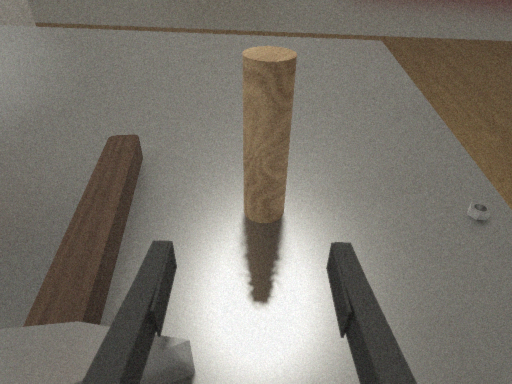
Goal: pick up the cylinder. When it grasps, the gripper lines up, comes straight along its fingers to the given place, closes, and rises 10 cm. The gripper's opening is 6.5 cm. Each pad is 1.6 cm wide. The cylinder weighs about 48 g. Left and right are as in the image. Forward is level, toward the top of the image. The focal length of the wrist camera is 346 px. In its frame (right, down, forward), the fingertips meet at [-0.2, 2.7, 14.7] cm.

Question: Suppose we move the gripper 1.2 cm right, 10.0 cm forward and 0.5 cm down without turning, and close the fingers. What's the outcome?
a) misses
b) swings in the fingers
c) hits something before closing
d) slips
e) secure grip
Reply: e

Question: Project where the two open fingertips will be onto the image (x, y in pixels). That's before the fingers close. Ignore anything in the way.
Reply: [222, 146] and [320, 148]

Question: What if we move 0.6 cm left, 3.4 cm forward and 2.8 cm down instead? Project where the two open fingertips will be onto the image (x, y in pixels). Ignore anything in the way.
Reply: [181, 243] and [299, 244]

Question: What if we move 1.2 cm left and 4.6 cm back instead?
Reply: [108, 362] and [314, 364]

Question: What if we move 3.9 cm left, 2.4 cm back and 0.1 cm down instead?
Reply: [55, 302] and [232, 304]

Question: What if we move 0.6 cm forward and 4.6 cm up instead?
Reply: [162, 151] and [343, 154]
